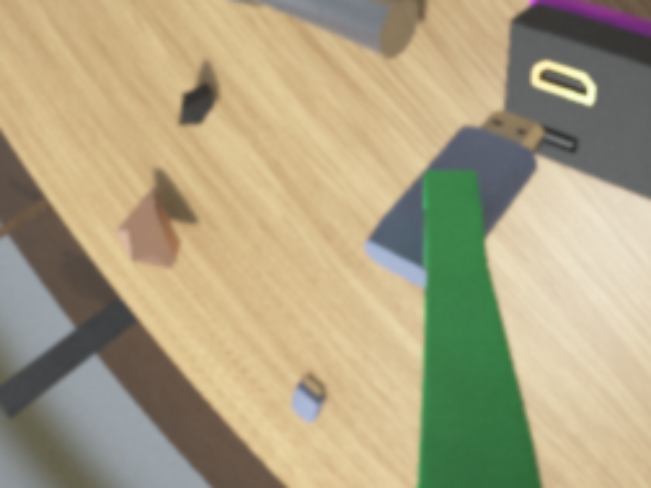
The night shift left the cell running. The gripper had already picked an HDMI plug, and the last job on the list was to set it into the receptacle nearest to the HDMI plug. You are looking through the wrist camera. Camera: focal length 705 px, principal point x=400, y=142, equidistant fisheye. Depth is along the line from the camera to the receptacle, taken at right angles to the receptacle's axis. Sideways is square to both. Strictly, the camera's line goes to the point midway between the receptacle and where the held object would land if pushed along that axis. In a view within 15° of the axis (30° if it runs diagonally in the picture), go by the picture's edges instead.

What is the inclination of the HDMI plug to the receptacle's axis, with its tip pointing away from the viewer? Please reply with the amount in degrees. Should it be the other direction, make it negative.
-10.6

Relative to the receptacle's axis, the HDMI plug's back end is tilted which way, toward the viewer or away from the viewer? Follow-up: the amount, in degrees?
10.6° away

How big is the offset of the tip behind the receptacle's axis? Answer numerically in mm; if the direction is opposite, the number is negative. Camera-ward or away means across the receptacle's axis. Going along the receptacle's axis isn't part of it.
-0.2

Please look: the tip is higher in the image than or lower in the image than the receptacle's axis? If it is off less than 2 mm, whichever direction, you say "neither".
neither

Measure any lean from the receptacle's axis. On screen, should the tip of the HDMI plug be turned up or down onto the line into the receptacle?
down

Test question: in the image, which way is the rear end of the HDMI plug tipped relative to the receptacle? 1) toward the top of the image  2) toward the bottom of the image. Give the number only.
2
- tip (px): x=519, y=122
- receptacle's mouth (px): x=563, y=81
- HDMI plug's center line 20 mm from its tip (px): x=472, y=180
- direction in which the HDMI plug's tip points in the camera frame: [0.59, -0.63, 0.50]
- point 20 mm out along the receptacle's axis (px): x=526, y=116
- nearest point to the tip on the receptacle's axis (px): x=519, y=123
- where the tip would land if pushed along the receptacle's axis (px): x=563, y=80
